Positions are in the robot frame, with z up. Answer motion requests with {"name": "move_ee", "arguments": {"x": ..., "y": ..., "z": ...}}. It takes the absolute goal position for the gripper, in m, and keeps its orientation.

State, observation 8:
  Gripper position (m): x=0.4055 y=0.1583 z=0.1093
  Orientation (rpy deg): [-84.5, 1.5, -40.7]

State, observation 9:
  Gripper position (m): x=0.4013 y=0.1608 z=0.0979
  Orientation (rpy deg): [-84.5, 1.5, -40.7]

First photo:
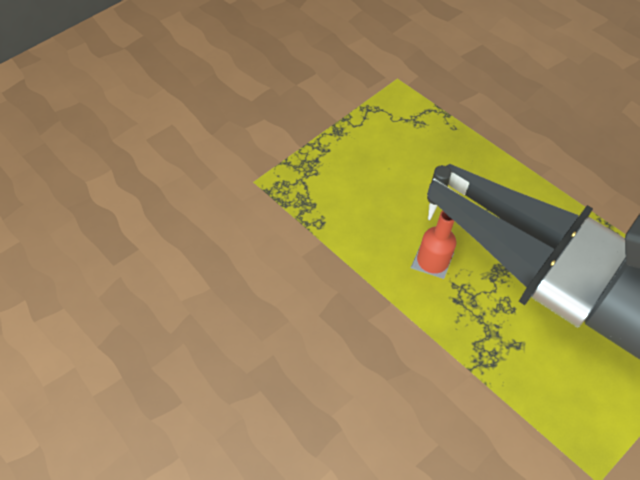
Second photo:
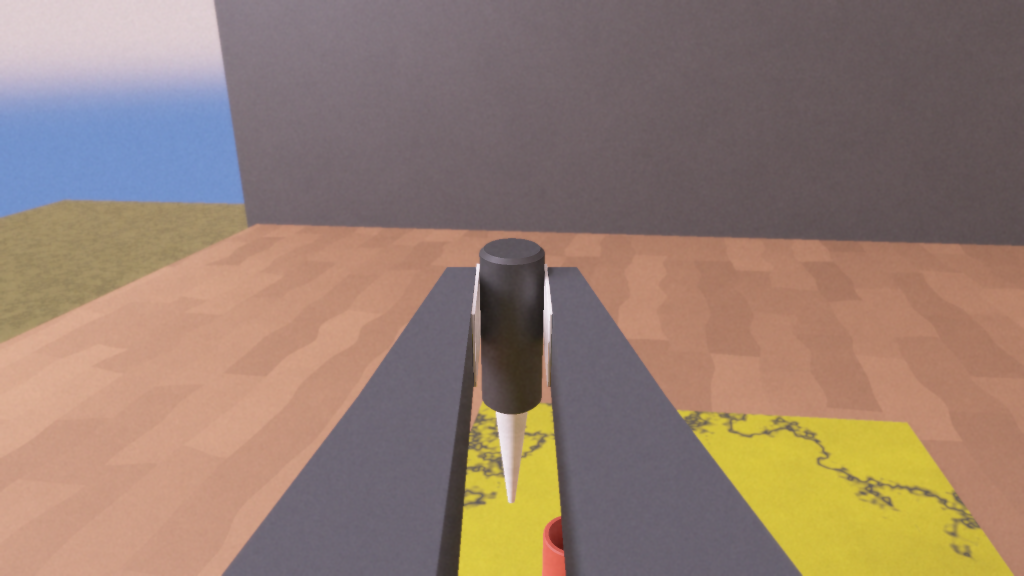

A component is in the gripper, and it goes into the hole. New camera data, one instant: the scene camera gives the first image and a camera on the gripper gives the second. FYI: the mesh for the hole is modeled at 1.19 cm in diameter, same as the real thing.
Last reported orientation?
[-84.5, 1.5, -40.7]
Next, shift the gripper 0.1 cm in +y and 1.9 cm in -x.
{"name": "move_ee", "arguments": {"x": 0.3823, "y": 0.1618, "z": 0.0979}}
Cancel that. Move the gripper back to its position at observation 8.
{"name": "move_ee", "arguments": {"x": 0.4055, "y": 0.1583, "z": 0.1093}}
